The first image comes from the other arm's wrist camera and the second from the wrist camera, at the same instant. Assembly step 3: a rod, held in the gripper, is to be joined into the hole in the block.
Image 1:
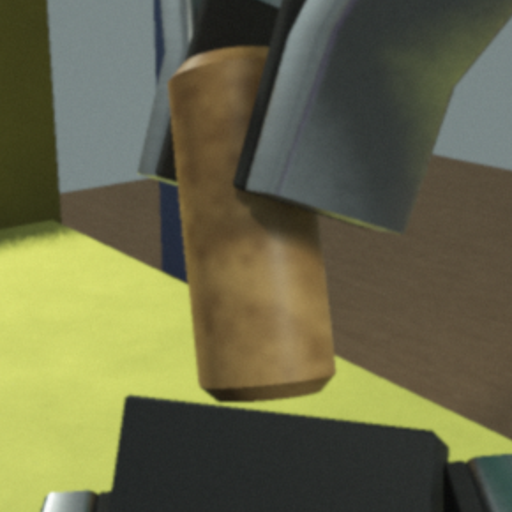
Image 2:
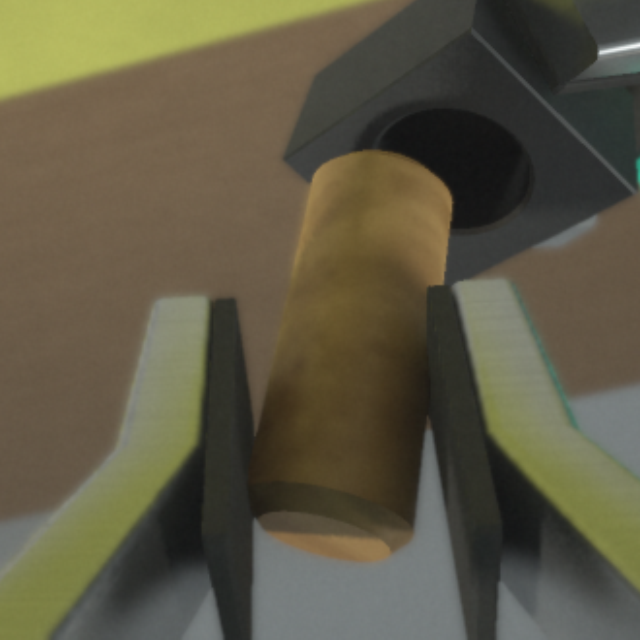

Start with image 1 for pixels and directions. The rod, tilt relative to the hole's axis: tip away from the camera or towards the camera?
Away
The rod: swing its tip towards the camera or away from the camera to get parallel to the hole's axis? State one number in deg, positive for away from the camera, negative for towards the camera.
-9.6
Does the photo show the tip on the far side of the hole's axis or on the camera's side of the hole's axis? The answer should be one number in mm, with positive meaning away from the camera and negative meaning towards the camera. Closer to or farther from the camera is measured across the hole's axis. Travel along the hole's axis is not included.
6.3
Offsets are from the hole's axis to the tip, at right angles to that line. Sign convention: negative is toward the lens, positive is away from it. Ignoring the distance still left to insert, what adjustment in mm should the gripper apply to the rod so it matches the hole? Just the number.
-6.3
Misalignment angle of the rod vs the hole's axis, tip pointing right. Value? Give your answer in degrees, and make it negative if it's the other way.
12.5
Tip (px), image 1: (268, 395)
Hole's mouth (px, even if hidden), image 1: (303, 421)
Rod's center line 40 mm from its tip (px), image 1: (234, 75)
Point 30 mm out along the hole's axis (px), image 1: (329, 172)
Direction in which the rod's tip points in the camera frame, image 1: [0.10, 0.99, -0.07]
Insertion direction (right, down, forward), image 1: [-0.13, 0.97, -0.21]
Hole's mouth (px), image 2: (449, 173)
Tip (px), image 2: (383, 182)
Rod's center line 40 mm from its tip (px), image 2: (326, 520)
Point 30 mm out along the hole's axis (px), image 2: (417, 364)
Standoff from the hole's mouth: 2.9 mm
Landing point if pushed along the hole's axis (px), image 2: (386, 167)
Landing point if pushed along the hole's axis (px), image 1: (266, 419)
